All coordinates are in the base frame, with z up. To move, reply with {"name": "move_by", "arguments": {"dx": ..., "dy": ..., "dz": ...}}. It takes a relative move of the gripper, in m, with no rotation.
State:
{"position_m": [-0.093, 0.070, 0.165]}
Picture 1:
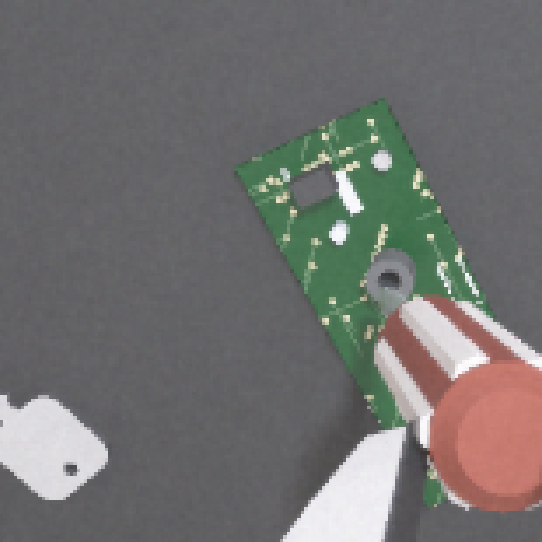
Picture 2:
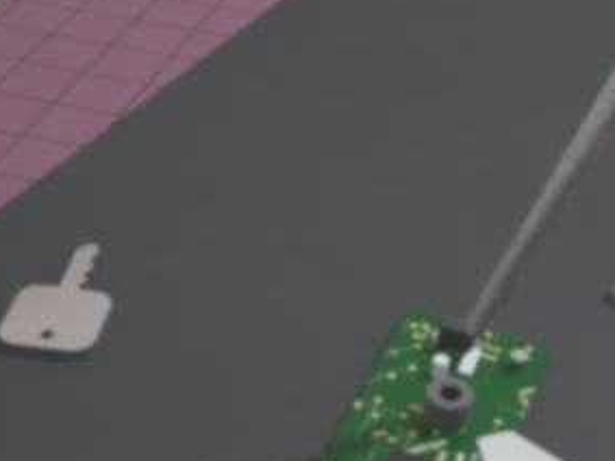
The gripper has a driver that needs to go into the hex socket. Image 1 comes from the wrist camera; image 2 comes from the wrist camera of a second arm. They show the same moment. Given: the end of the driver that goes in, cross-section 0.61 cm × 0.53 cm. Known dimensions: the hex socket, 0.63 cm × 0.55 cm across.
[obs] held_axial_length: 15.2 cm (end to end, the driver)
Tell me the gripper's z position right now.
0.165 m
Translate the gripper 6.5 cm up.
{"name": "move_by", "arguments": {"dx": 0.000, "dy": 0.000, "dz": 0.065}}
